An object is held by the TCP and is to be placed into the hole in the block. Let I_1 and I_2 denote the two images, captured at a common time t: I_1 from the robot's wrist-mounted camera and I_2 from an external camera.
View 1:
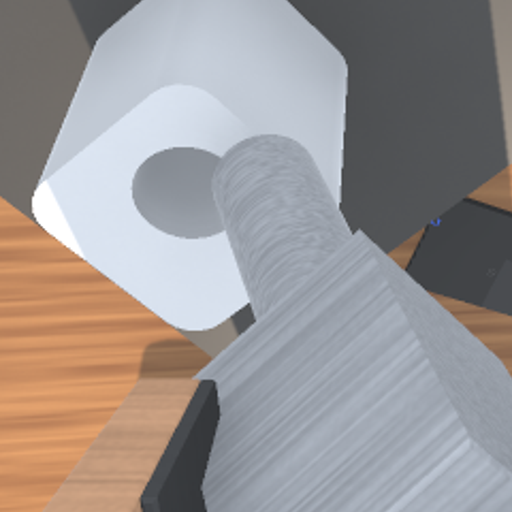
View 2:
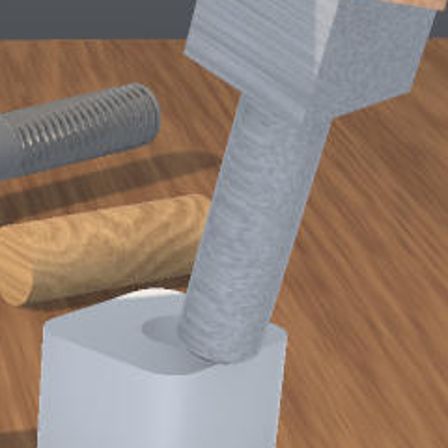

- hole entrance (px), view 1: x=188, y=193
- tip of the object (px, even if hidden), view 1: x=264, y=177
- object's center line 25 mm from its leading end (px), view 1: x=297, y=256
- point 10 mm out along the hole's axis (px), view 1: x=179, y=231
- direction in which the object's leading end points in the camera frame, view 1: [-0.38, -0.43, 0.82]
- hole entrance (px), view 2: x=185, y=330
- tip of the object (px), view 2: x=216, y=344
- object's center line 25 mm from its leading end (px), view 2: x=251, y=225
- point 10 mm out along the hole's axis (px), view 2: x=190, y=278
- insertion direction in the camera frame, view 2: [0.00, 0.89, 0.45]
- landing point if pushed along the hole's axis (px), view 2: x=216, y=353
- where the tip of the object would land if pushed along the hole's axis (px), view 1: x=264, y=171
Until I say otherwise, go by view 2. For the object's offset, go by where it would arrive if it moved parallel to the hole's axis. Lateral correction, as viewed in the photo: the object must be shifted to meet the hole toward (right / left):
Left
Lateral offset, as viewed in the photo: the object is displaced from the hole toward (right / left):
Right
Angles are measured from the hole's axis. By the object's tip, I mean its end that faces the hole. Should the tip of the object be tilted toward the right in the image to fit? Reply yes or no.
yes
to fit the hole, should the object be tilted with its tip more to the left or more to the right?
right
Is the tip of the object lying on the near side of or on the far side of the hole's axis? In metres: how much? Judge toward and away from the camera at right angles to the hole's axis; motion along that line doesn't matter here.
0.0104 m to the near side
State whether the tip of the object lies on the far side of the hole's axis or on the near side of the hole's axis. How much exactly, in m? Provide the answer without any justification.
0.0104 m to the near side
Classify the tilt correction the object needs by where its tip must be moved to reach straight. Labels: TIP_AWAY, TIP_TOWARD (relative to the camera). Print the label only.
TIP_TOWARD
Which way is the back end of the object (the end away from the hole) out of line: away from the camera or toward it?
Toward it
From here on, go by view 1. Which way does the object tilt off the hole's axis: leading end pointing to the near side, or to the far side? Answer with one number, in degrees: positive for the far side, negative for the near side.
10.0
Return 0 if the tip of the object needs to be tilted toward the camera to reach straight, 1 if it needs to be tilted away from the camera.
0
